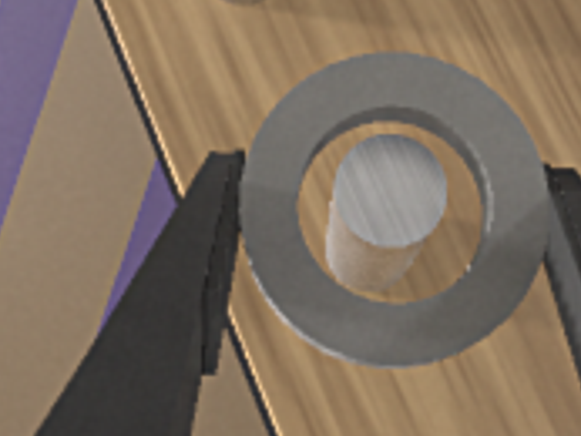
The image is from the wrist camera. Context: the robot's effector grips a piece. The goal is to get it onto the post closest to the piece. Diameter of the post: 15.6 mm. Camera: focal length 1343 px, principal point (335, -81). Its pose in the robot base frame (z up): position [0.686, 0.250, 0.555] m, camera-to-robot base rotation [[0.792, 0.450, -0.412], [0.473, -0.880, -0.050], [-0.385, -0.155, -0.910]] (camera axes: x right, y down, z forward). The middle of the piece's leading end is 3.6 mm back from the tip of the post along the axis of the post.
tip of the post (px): (390, 189)
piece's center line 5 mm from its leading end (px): (392, 207)
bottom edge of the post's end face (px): (391, 247)
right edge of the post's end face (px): (447, 189)
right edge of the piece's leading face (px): (536, 214)
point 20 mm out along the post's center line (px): (401, 161)
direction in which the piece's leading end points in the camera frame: [-0.04, 0.36, 0.93]
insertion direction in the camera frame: [-0.03, 0.36, 0.93]
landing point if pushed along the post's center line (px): (387, 217)
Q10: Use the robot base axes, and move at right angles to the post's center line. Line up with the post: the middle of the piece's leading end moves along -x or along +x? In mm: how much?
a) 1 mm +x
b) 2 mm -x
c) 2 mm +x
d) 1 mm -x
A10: b
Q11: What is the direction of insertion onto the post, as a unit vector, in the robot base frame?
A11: [-0.24, -0.38, -0.89]
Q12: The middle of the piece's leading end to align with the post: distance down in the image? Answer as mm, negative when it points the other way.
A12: -4
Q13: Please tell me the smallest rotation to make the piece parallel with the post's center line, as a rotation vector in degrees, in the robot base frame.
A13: [0, 0, 0]
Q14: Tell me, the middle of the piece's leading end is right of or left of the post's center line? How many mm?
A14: 0 mm
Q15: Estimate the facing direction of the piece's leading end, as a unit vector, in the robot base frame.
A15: [-0.25, -0.38, -0.89]
